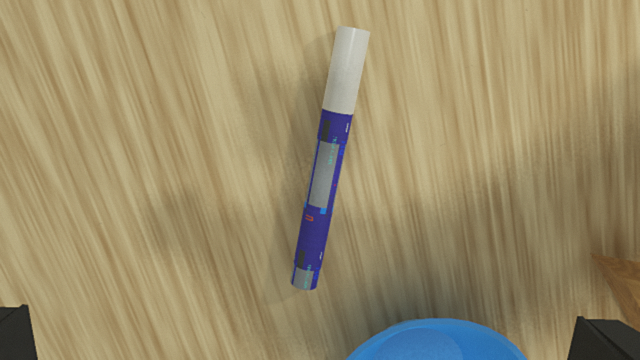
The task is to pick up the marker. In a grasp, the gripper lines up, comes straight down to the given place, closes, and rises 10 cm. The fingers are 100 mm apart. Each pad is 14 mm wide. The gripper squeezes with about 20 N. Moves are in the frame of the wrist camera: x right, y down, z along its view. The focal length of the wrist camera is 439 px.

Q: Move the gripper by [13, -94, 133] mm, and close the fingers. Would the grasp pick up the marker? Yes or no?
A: Yes
